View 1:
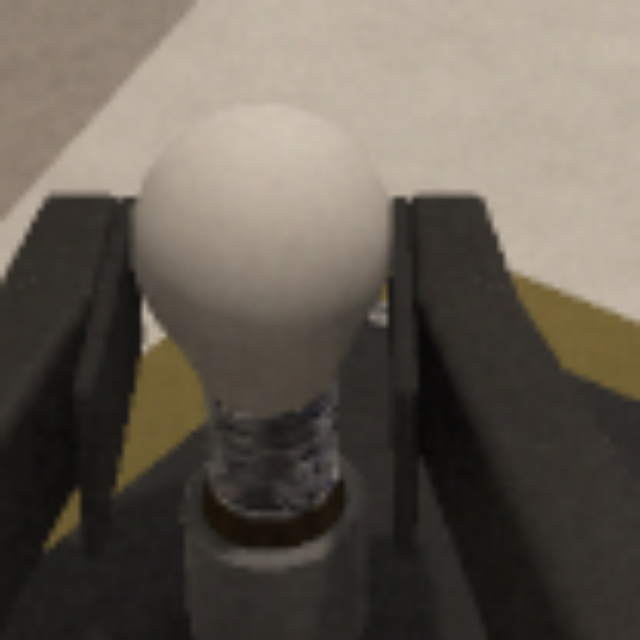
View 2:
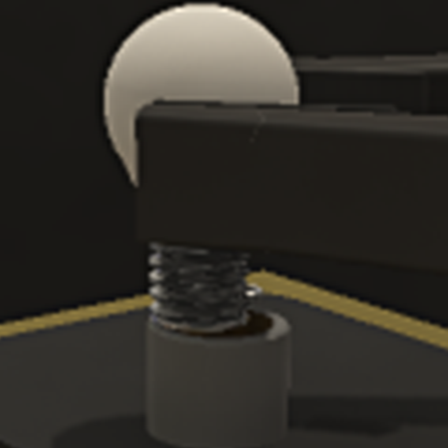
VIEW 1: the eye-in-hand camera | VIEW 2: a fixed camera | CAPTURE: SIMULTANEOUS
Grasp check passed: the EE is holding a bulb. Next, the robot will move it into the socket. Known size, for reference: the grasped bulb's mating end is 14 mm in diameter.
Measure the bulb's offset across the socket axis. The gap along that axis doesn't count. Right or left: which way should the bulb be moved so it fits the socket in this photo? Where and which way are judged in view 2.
right
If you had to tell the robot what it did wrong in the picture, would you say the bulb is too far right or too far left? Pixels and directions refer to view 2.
I'd say it's too far left.
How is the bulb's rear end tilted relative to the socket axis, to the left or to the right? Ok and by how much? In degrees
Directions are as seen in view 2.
0°
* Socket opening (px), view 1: (273, 498)
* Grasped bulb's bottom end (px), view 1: (273, 479)
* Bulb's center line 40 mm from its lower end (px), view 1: (258, 153)
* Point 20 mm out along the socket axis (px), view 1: (266, 339)
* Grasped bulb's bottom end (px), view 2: (199, 319)
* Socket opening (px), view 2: (218, 322)
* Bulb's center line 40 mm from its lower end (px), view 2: (202, 32)
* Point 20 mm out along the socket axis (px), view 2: (220, 179)
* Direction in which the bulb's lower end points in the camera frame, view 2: [-0.01, 1.00, 0.09]
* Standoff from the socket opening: 0.0002 m
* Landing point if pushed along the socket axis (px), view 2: (199, 320)
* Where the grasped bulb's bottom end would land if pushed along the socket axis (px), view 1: (273, 480)
